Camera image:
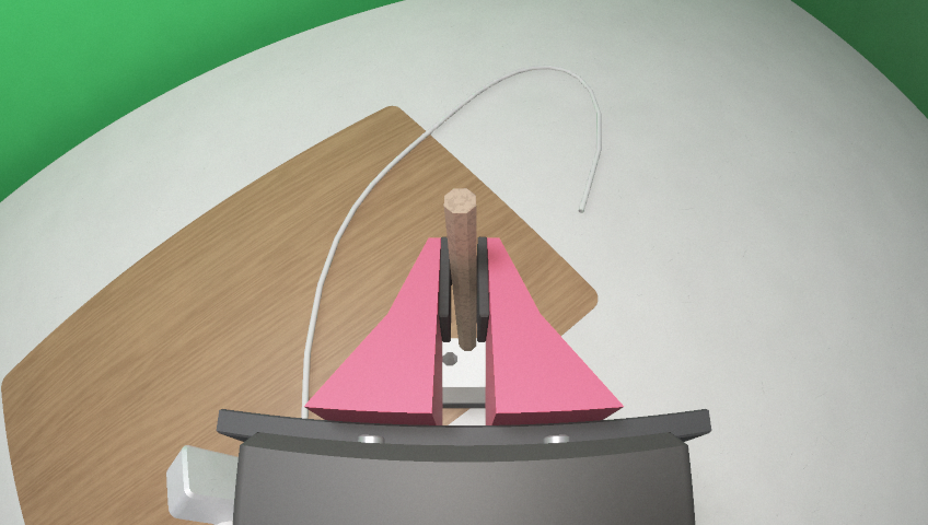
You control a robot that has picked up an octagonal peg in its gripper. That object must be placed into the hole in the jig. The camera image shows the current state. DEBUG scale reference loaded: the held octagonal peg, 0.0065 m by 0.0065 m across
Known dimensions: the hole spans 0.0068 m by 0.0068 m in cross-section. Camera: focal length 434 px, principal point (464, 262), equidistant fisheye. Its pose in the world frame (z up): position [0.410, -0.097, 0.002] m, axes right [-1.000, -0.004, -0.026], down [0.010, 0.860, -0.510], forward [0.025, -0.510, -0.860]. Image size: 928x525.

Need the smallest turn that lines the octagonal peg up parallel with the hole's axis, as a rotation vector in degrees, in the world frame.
[0, 0, 0]

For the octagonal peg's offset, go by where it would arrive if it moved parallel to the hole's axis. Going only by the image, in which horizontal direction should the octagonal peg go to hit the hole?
Leftward

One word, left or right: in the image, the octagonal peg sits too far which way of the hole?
right

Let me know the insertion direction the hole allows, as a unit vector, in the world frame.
[0.00, 0.00, -1.00]

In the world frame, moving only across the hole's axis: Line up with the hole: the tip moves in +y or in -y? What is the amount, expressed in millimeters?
-y, 7.6 mm

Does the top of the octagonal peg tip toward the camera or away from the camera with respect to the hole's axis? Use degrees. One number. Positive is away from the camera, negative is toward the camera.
0

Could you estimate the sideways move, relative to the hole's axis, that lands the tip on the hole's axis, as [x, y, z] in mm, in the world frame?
[9.2, -7.6, 0.0]

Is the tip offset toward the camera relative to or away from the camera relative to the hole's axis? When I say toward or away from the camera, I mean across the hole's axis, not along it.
toward

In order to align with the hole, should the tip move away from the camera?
yes

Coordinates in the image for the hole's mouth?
(449, 358)

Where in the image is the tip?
(467, 343)

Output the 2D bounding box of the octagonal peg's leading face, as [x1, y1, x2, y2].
[459, 334, 476, 351]

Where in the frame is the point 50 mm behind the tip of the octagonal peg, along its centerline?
(464, 279)

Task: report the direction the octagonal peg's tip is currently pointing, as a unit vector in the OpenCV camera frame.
[0.03, 0.51, 0.86]

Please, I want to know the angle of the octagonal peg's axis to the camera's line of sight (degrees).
20°

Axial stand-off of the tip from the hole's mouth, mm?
42.9 mm

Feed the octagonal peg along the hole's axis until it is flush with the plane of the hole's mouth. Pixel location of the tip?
(469, 374)

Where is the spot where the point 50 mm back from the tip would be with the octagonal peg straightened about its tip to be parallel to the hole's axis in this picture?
(464, 279)
